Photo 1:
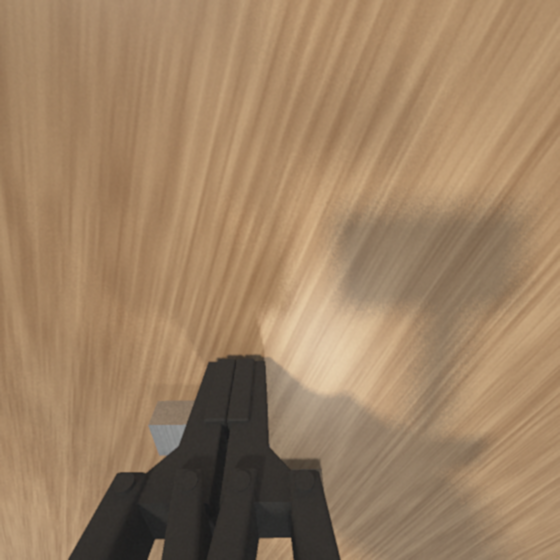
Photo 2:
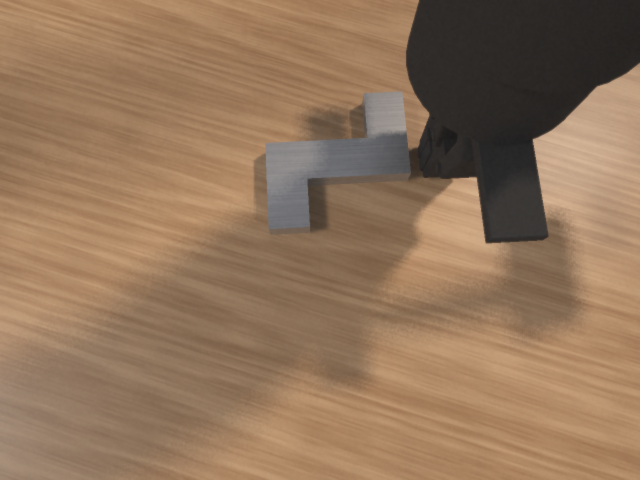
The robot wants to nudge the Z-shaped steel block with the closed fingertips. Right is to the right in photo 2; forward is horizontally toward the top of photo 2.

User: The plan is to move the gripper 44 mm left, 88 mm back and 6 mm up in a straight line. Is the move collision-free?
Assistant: No
